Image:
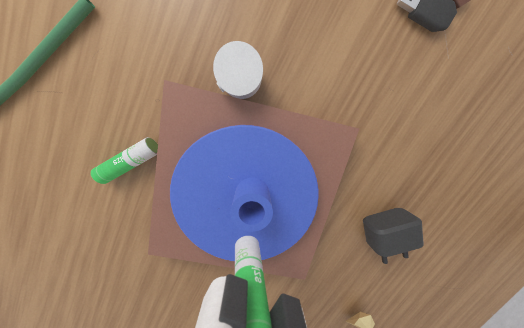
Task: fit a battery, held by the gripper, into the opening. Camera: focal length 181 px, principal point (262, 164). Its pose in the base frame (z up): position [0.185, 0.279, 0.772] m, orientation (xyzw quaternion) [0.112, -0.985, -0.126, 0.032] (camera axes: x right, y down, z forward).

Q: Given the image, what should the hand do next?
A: Swing the battery's back end 6° to the left and 4° toward the viewer, pivoting on its leading end. Move the battery 1.7 mm to the right and 20.7 mm toward the viewer. Then guide it straight in.

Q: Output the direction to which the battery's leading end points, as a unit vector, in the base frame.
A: [0.11, -0.05, -0.99]

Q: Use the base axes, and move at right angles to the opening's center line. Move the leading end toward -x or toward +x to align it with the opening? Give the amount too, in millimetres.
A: +x, 1.7 mm

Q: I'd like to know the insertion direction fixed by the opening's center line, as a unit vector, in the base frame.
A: [0.00, 0.00, -1.00]

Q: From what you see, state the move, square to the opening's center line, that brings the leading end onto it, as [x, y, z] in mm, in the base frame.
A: [1.7, -20.7, 0.0]
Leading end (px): (247, 245)
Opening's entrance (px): (251, 213)
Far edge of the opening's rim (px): (251, 224)
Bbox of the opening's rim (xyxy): [238, 201, 264, 224]
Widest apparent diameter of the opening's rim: 26 px
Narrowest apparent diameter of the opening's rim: 23 px
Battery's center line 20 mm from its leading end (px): (249, 275)
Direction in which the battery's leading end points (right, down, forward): [-0.13, -0.32, 0.94]
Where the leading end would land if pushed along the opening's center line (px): (247, 243)
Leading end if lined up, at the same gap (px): (251, 214)
